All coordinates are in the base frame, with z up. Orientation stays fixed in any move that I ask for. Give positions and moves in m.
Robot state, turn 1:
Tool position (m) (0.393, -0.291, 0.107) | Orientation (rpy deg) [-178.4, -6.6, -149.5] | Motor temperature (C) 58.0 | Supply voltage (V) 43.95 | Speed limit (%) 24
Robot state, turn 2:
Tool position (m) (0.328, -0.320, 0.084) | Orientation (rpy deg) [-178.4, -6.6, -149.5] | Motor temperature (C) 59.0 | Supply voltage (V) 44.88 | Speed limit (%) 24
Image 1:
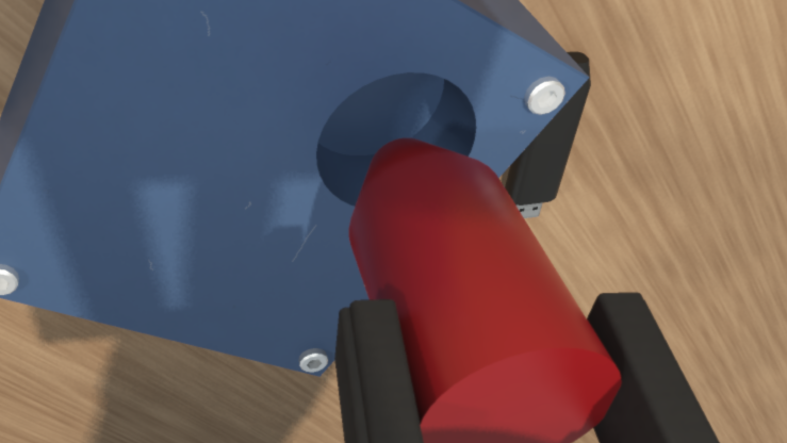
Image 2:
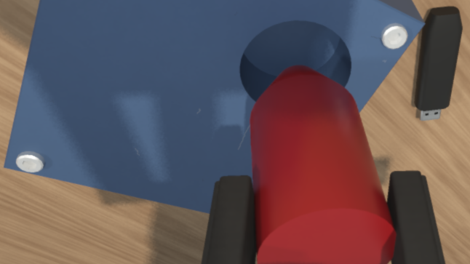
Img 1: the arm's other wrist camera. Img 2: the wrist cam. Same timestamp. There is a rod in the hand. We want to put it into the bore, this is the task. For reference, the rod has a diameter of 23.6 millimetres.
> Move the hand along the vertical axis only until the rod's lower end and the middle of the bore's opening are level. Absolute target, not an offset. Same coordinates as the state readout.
(0.328, -0.320, 0.081)
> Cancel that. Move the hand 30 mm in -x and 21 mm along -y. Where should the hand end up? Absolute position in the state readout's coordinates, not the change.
(0.298, -0.341, 0.084)
